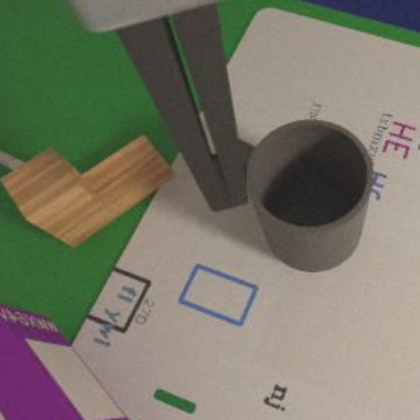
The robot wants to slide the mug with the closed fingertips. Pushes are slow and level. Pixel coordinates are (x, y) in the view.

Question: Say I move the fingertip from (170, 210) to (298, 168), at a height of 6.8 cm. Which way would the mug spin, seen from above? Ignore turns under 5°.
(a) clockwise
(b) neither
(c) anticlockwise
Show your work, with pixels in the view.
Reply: In the view, it goes mostly right.
The center of mass is at (304, 201). Projected to the push's height, it's at (301, 178).
The push's line passes above the center of mass.
Pushing right, above the center of mass, turns it clockwise.
Answer: a
